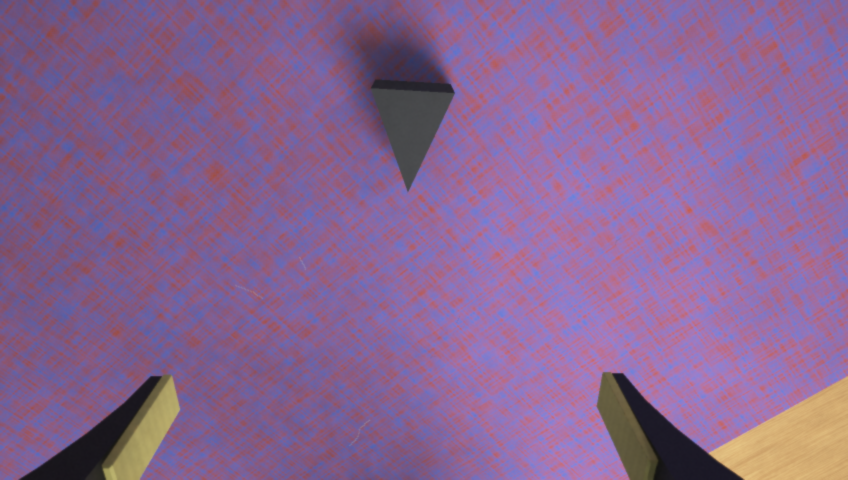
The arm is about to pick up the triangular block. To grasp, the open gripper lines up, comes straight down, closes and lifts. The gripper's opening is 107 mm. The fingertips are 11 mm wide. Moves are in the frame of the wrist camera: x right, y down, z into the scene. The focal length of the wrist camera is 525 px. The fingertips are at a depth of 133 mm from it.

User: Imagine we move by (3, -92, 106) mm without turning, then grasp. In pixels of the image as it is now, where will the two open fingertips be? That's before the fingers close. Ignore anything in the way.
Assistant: (294, 122) and (528, 122)

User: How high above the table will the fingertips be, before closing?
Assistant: 30 mm

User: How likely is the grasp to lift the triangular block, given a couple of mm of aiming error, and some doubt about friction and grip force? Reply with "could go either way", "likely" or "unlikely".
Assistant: could go either way
